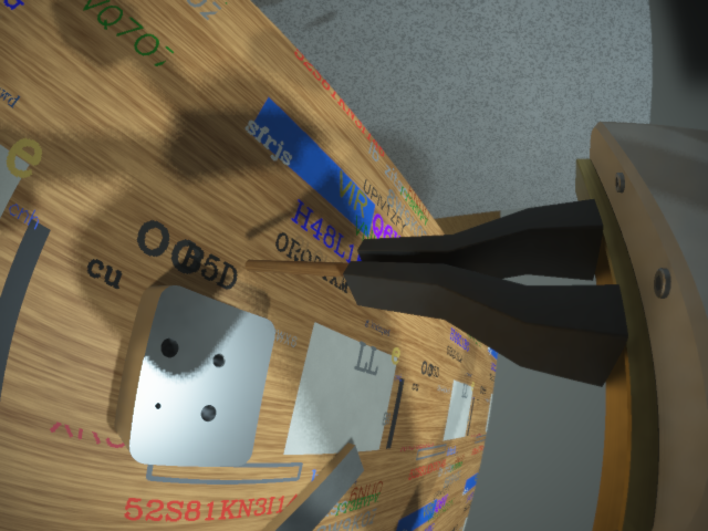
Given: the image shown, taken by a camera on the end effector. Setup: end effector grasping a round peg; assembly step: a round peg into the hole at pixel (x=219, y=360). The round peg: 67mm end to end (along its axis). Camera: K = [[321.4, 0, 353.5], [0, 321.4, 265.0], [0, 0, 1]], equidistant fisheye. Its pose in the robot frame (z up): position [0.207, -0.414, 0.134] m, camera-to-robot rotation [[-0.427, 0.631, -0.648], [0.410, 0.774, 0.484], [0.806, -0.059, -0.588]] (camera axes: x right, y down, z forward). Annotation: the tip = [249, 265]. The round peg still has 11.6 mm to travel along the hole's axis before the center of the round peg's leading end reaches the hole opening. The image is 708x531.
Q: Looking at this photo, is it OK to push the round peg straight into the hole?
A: No. Swing the round peg's back end 4° up in the image and 7° toward the camera, pivoting on its tip. Shift the round peg 37 mm down in the image and 3 mm toward the camera. Then guide it straight in.
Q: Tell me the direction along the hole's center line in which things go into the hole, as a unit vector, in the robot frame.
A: [0.00, 0.00, -1.00]
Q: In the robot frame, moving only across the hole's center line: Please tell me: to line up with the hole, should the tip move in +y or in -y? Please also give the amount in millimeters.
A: +y, 22 mm
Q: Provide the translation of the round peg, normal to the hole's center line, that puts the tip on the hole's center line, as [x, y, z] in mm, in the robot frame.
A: [30.0, 21.8, 0.0]
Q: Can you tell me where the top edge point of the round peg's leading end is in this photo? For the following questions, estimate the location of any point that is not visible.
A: [250, 259]
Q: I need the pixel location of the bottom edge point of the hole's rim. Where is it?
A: [218, 366]
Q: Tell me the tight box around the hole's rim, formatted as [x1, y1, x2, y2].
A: [213, 354, 224, 366]
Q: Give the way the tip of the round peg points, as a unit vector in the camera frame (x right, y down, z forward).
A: [-0.86, -0.03, 0.50]
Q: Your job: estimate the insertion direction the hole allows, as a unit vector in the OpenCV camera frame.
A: [-0.81, 0.06, 0.59]
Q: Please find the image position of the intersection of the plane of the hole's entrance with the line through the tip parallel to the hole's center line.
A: [233, 267]
